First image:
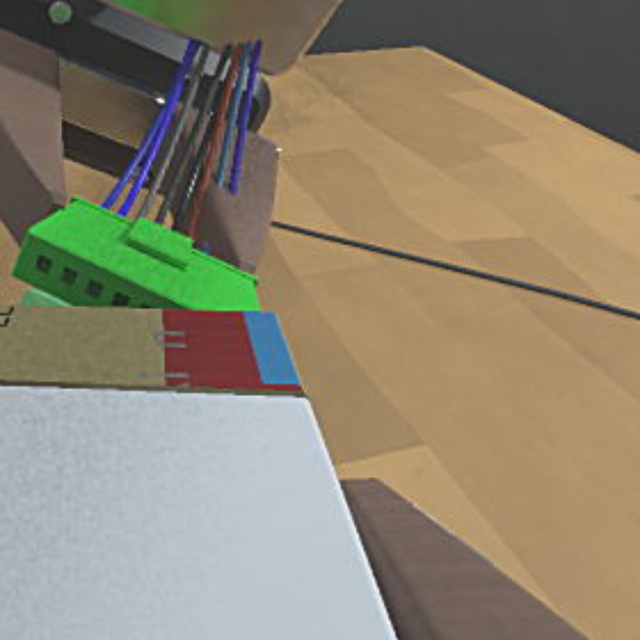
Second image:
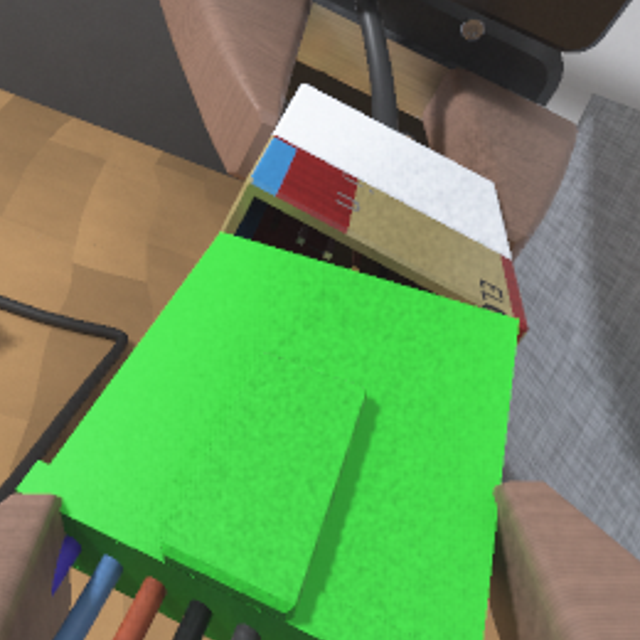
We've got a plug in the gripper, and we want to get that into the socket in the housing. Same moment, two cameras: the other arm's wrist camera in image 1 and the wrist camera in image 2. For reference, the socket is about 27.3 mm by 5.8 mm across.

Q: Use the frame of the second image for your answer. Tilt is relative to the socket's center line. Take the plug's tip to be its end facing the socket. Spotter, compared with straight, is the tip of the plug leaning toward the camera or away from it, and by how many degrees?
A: Toward the camera, 11°

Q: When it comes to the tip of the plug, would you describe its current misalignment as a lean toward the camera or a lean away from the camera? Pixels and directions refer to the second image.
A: Toward

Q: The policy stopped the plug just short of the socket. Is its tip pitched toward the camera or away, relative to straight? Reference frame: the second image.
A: Its tip is pitched toward the camera.

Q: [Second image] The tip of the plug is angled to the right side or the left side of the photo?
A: It is angled to the right side.

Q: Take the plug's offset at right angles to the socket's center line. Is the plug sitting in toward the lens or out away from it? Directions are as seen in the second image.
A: in

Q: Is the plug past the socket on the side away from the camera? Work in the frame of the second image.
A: No

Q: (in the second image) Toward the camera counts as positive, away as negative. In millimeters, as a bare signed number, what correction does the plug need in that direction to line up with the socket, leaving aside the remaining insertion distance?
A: -2.0

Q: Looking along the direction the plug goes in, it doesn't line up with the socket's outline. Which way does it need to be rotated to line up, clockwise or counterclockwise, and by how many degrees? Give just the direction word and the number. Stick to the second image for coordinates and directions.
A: clockwise 22

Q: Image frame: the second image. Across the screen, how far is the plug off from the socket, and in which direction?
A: 0.8 mm to the left

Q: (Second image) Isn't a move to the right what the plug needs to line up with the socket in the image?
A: Yes
